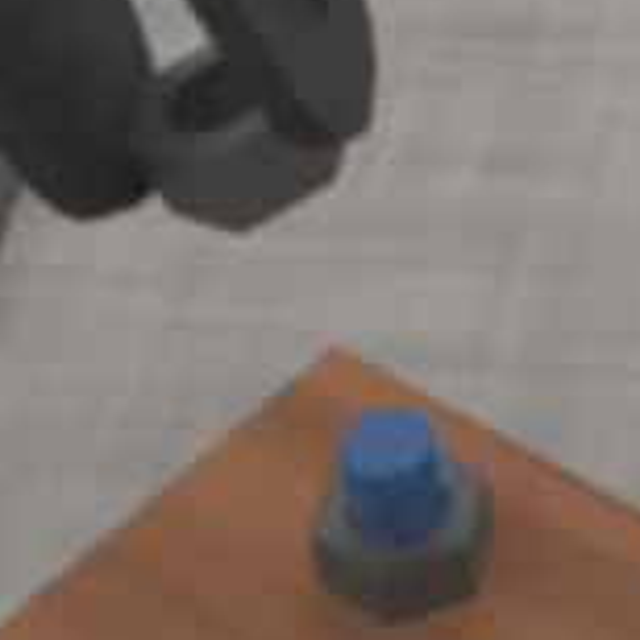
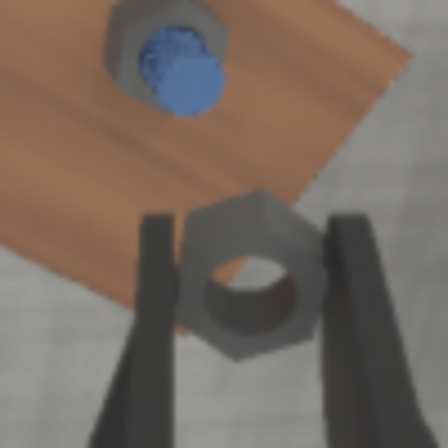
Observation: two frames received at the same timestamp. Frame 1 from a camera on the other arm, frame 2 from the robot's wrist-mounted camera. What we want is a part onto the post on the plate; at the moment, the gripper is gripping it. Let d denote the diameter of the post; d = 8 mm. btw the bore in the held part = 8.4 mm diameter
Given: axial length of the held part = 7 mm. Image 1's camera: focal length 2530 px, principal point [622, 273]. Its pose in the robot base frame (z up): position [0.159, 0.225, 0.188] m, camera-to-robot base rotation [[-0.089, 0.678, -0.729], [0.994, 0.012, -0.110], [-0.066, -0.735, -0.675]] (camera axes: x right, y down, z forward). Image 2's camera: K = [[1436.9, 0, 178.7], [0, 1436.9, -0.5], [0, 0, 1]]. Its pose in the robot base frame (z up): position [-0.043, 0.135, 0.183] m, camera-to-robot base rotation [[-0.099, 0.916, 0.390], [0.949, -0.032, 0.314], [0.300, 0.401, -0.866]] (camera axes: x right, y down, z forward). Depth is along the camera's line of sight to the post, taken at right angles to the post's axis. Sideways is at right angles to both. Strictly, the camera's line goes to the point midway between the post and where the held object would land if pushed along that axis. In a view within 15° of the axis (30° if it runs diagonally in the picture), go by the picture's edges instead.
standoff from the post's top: 30 mm
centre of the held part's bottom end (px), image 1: [267, 163]
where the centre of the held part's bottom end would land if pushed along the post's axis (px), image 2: [156, 105]
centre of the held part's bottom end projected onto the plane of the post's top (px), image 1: [329, 457]
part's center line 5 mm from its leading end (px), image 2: [249, 284]
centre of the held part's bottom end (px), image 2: [247, 252]
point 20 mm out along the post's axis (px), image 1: [349, 246]
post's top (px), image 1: [385, 439]
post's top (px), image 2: [193, 87]
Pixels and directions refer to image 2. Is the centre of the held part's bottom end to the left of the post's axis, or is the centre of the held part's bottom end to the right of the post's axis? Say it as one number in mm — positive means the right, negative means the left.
-5
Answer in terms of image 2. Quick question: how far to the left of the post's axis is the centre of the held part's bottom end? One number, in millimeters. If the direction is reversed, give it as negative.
5
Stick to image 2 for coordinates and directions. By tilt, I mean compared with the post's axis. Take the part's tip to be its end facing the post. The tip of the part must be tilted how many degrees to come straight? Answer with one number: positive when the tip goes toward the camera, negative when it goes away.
+8.6°
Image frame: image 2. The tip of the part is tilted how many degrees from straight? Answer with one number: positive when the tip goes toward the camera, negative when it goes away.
-8.6°
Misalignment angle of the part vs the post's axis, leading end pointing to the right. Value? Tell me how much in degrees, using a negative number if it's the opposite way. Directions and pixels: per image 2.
15.2
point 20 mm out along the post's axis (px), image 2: [255, 178]
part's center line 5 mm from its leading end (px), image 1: [233, 111]
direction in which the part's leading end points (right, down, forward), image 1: [0.36, 0.68, 0.63]
